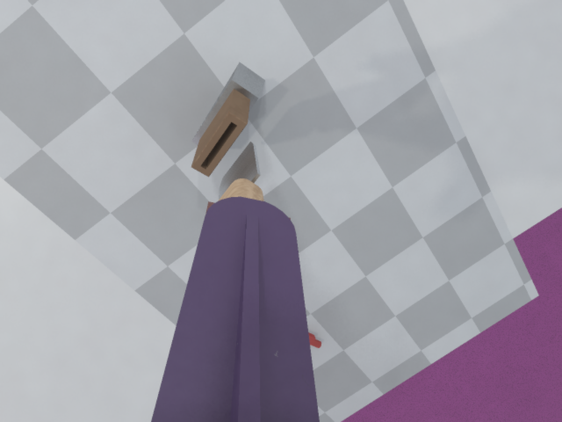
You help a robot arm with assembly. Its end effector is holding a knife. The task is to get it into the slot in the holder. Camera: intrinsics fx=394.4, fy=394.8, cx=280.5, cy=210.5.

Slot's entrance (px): (218, 146)
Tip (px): (236, 160)
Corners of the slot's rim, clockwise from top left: (231, 121), (237, 125), (206, 169), (200, 166)
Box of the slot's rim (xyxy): [200, 121, 237, 169]
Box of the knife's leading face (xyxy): [222, 141, 251, 178]
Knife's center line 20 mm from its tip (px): (237, 179)
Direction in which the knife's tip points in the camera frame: [-0.11, -0.49, 0.87]
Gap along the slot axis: 2 mm
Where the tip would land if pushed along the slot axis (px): (237, 158)

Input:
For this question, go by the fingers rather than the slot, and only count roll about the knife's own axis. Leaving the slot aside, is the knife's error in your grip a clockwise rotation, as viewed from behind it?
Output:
Yes

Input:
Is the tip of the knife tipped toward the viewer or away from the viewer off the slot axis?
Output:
Away

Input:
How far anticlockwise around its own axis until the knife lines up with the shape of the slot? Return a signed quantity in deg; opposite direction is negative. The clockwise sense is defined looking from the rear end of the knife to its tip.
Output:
2.9

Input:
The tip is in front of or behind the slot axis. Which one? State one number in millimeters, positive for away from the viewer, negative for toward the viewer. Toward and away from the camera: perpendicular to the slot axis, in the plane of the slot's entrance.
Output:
4
